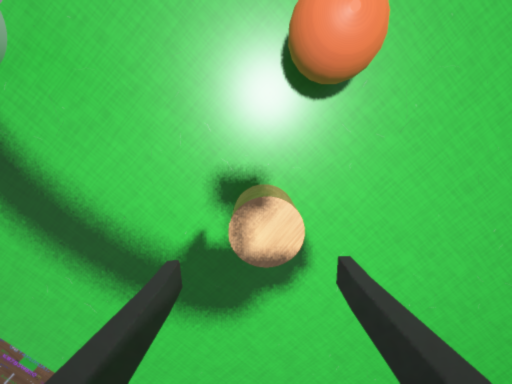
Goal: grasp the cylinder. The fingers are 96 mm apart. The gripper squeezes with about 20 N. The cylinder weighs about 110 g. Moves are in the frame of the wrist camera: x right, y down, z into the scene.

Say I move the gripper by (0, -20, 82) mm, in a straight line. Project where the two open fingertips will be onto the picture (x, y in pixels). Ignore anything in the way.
(208, 223) and (306, 221)

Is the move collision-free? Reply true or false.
true
